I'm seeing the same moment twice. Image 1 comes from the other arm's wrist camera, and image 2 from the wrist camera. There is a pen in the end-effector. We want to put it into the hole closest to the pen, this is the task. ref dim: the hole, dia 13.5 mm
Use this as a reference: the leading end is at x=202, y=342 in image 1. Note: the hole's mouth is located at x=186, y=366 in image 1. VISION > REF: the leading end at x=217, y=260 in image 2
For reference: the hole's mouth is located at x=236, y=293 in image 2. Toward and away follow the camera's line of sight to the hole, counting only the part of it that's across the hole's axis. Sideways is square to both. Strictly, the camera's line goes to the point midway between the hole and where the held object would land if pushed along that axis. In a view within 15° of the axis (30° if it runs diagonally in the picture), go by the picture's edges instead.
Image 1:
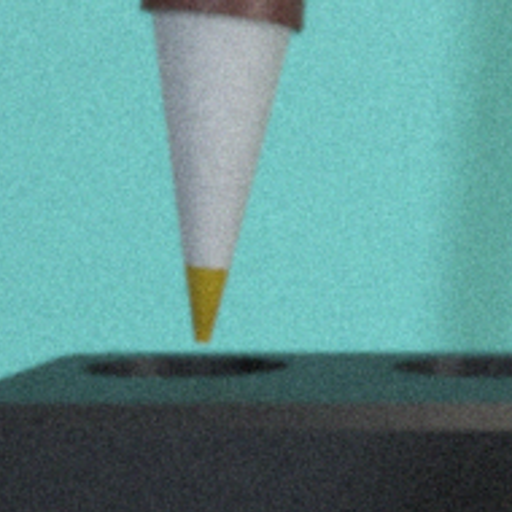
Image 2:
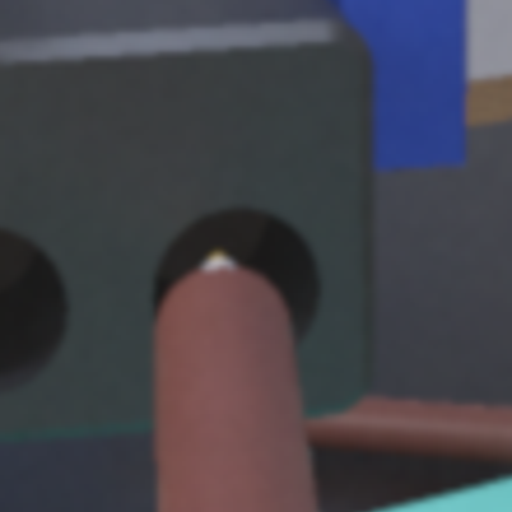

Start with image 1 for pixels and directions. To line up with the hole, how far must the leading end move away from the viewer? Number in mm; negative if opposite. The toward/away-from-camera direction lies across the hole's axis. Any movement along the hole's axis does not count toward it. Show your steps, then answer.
Image 1: leading end at x=202, y=342, hole at x=186, y=366
Image 2: leading end at x=217, y=260, hole at x=236, y=293
Let g be the gap along the axis, d the offset away from image 1's camera, and s the offset to the right in image 1
s ≈ 1.1 mm
In image 1 it looks 1.4 mm out along the axis: 1.0 g + 0.1 d = 1.4
In image 2 it looks -2.9 mm out along the axis: 0.31 g + 0.92 d - 0.24 s = -2.9
Solving: g = 1.7 mm, d = -3.5 mm
=> 3.5

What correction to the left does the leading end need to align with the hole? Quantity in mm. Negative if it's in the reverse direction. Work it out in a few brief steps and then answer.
Leading end at x=202, y=342, hole at x=186, y=366
Gap along the axis ≈ 1.8 mm
Pushed straight in, it lands at x=203, y=371
Its miss has a component of 16.8 px to the right
Scale that way ≈ 15.84 px/mm
Offset = 16.8 / 15.84 = 1.1 mm
=> 1.1

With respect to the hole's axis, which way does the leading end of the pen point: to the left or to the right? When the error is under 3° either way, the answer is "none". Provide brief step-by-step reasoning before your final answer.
Leading end at x=202, y=342
10 mm back along its center line: x=212, y=176
If it were straight, that would be at x=193, y=175
The difference has a component of 18.8 px to the right
At about 16.65 px/mm, that's 18.8 / 16.65 = 1.1 mm
Its back end leans asin(1.1 / 10) = 6° that way, so its leading end points to the left
=> left
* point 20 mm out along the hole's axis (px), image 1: x=168, y=35
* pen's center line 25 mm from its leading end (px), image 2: x=225, y=359
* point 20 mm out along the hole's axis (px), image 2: x=275, y=371
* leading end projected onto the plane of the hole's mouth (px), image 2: x=214, y=254

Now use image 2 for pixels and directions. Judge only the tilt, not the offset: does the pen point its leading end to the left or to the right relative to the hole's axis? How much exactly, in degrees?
6° right

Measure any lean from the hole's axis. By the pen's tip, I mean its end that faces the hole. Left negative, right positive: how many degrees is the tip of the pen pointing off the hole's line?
6°
